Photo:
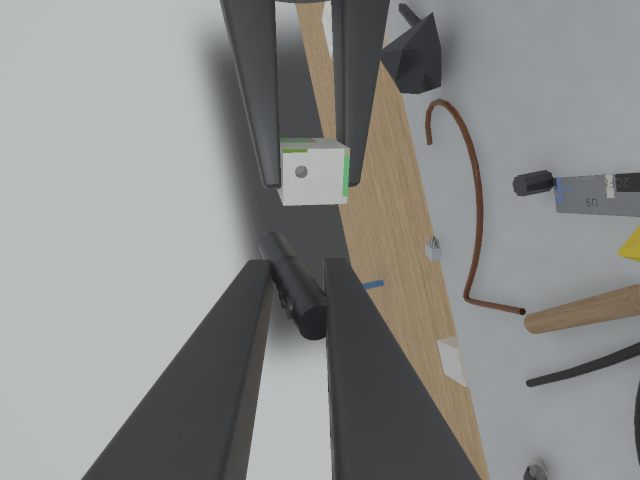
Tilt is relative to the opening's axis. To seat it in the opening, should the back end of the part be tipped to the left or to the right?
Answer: left
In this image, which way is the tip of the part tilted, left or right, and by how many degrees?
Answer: Left, 7 degrees
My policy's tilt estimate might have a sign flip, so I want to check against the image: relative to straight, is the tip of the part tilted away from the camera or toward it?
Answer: The tip is tilted toward the camera.
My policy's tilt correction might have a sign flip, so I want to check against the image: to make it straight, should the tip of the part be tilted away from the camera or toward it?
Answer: The tip should be tilted away from the camera.
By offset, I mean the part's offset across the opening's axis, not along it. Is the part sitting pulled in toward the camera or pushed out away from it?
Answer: Pushed out away from the camera, 11.6 mm.
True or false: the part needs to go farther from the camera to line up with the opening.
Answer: False
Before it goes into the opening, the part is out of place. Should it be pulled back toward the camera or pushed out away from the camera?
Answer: Pulled back
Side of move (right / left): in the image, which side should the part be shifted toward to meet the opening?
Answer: Right
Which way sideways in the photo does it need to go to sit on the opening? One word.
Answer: right
